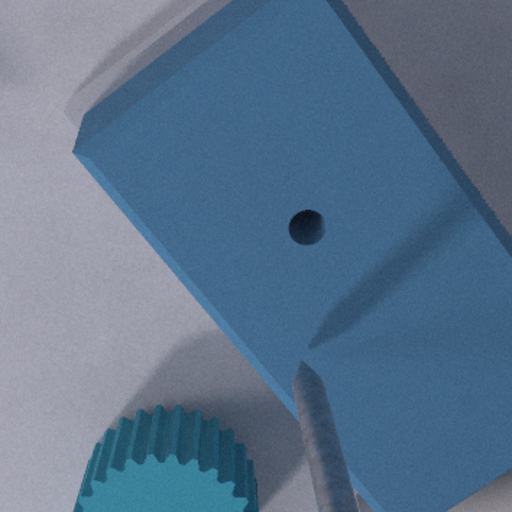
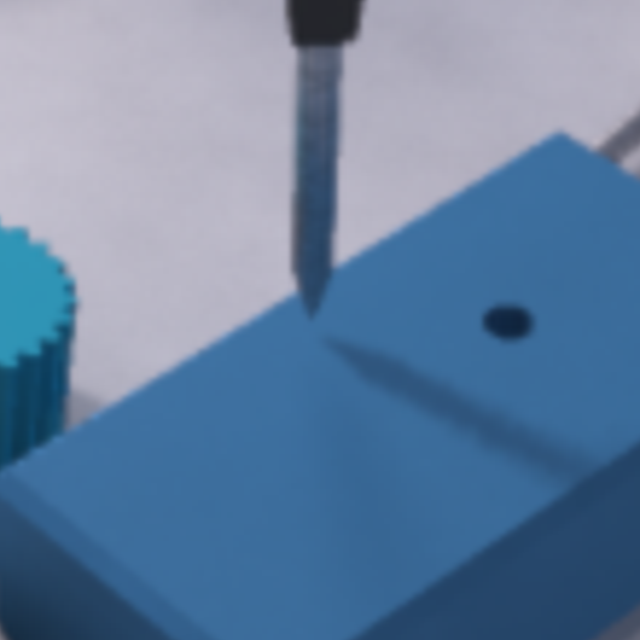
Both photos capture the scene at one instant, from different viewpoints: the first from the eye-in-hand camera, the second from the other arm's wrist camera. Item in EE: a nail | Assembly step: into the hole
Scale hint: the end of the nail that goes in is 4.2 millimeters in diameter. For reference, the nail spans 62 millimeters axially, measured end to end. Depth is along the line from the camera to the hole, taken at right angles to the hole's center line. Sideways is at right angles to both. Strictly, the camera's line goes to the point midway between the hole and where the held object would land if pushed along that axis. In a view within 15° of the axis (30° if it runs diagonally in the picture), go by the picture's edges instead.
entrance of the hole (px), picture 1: (307, 227)
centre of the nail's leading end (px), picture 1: (302, 362)
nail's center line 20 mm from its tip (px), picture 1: (323, 448)
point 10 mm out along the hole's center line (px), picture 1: (320, 255)
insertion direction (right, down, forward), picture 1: [-0.03, -0.27, 0.96]
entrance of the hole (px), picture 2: (508, 322)
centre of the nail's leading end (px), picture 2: (311, 318)
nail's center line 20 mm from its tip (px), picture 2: (316, 150)
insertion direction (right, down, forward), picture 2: [0.06, 0.65, 0.76]
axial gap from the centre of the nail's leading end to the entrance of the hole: 1.8 mm
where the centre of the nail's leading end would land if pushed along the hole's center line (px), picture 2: (310, 331)
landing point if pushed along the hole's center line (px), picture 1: (300, 356)

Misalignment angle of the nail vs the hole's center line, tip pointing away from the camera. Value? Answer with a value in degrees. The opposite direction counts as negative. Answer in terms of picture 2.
-2

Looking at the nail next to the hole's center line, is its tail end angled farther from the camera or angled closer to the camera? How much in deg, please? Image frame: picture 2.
2° farther

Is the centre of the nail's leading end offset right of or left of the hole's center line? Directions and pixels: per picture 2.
left

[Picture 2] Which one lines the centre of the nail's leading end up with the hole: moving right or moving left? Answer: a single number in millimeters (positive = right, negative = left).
19.1

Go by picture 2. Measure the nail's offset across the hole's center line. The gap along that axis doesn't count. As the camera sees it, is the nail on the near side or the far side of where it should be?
the near side

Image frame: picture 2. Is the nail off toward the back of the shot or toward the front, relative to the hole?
Toward the front

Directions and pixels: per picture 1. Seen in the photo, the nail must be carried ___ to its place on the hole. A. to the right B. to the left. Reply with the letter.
A

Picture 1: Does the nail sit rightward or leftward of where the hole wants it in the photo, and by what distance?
Leftward, 7.3 mm
